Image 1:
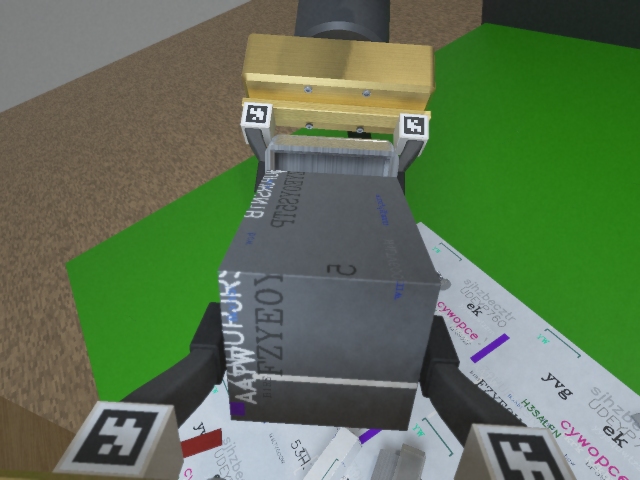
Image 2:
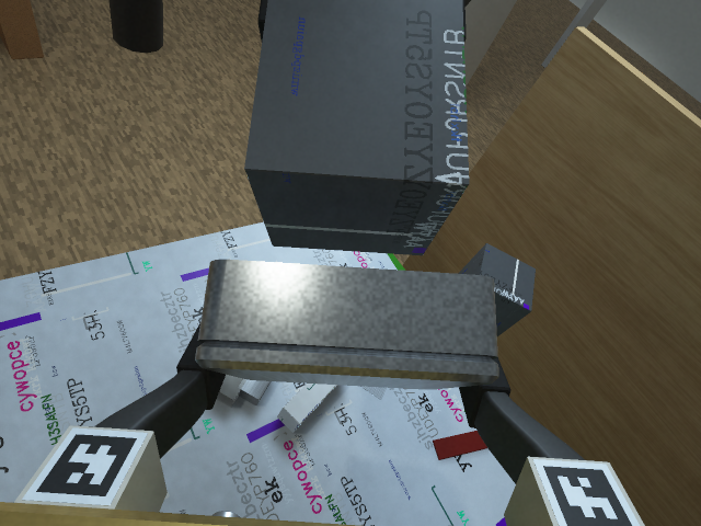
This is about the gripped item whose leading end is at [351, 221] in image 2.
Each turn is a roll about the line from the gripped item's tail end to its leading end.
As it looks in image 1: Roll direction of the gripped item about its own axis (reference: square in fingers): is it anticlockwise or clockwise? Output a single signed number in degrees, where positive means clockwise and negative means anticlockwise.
0
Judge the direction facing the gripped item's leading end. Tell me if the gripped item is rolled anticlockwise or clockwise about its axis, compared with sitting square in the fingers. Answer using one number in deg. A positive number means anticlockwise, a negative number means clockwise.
0
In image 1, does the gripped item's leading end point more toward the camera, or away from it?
Away
